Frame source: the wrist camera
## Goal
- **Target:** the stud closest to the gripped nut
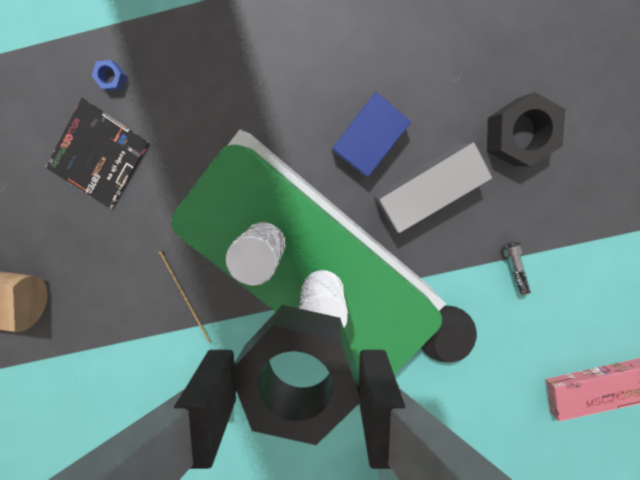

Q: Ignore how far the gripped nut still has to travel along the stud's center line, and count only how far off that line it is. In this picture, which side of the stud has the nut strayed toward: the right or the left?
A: It has strayed toward the left.
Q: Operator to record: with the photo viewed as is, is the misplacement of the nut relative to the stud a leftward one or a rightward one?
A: Leftward
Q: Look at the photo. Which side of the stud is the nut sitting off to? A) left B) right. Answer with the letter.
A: A
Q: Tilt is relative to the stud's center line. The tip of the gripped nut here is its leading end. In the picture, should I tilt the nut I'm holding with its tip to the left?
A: Yes
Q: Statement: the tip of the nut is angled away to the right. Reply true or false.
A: true
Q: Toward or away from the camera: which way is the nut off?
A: Away from the camera
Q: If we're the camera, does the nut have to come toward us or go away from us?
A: toward us
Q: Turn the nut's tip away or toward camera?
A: toward
